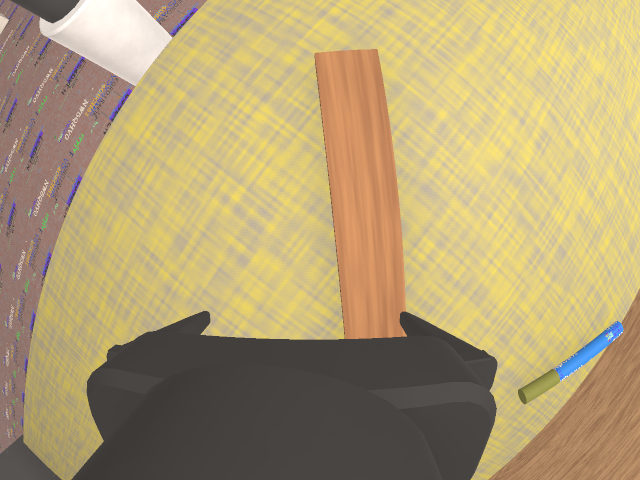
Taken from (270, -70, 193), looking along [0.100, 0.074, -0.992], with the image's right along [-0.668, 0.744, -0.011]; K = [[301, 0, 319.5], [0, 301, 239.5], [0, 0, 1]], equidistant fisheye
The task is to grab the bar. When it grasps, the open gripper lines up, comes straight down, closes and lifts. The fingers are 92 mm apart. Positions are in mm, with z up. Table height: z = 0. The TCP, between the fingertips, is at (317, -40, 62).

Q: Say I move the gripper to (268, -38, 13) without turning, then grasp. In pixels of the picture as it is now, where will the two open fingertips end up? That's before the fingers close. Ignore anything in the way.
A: (288, 236) and (436, 234)

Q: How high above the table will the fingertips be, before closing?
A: 13 mm

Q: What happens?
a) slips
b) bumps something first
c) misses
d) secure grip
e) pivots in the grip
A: d
